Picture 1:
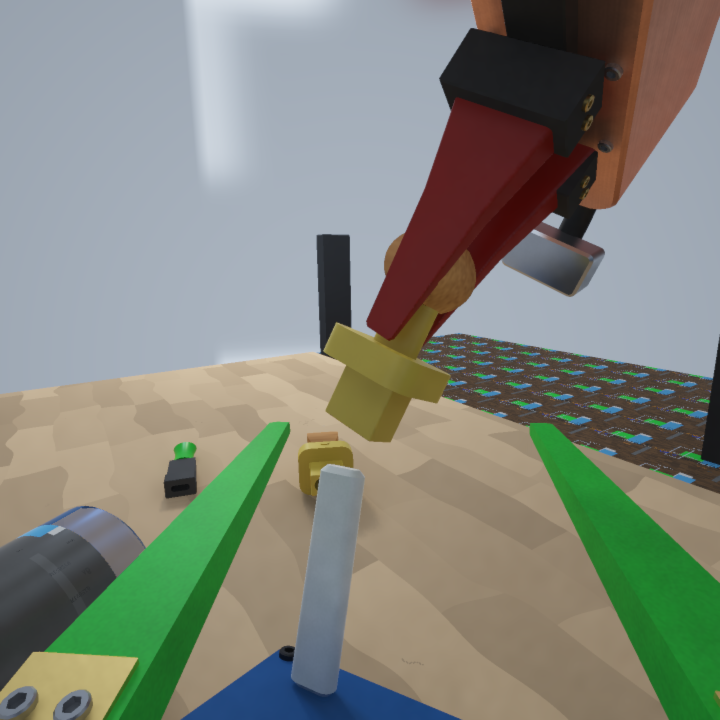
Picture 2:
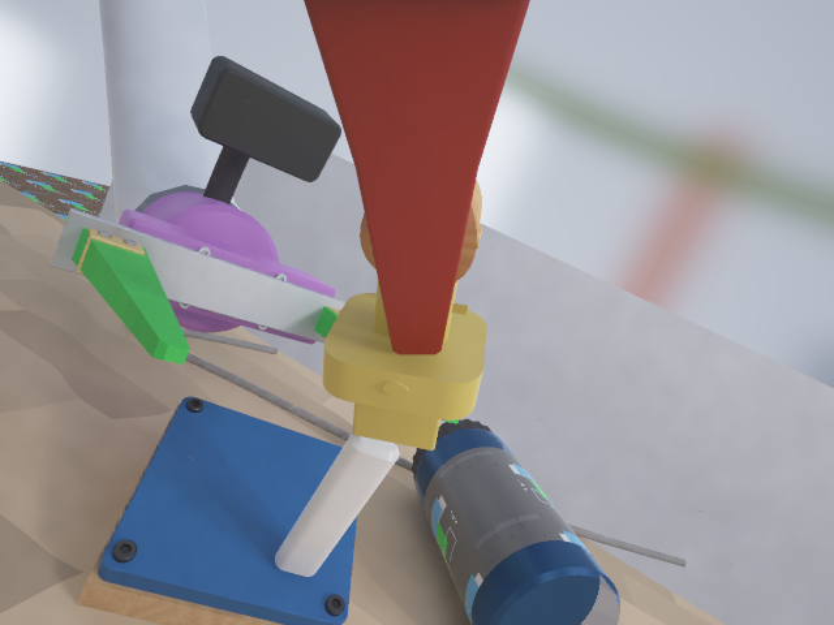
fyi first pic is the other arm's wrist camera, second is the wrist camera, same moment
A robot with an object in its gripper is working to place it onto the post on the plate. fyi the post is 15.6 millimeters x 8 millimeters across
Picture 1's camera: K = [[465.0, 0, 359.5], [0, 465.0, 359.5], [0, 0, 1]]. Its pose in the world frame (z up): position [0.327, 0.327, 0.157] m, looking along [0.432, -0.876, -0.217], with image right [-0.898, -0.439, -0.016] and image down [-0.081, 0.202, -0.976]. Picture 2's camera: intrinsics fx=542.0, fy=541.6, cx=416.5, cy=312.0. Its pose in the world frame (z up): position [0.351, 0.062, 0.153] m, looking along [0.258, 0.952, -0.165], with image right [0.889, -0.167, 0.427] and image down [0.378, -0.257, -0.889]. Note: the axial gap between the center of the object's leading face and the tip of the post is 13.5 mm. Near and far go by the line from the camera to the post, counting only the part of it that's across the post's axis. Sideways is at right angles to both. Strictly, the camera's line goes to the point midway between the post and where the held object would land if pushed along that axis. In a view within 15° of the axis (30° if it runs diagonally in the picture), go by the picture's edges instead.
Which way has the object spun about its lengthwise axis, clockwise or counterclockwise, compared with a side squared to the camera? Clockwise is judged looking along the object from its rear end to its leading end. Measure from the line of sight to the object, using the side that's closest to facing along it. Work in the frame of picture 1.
Clockwise

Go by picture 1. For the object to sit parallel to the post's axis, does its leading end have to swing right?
Yes

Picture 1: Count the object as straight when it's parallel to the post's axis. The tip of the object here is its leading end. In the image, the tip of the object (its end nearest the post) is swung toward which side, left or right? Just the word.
left

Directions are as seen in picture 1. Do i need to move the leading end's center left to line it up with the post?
Yes

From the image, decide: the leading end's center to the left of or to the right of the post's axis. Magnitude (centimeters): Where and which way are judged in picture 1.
0.27 cm right

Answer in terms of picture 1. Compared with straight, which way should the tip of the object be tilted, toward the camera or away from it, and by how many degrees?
Toward the camera, 12°

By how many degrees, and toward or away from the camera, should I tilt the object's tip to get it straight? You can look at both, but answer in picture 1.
12 degrees, toward the camera.

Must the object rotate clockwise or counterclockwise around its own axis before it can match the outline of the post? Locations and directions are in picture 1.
Counterclockwise

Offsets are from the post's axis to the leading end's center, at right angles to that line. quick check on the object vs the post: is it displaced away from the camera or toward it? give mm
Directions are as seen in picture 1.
away from the camera, 5.1 mm

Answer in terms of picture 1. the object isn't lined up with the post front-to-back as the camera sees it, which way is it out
back, away from the camera

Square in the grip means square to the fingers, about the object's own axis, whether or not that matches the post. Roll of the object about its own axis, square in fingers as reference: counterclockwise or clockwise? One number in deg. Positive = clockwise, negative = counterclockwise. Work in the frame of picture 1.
9
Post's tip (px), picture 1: (343, 467)
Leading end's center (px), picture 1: (357, 426)
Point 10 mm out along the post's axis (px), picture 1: (347, 437)
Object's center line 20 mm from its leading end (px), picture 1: (382, 374)
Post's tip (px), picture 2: (378, 441)
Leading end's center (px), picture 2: (397, 425)
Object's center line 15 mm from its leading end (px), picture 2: (403, 380)
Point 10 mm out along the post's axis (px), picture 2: (393, 419)
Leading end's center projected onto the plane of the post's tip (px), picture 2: (376, 456)
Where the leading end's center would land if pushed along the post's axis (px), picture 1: (351, 466)
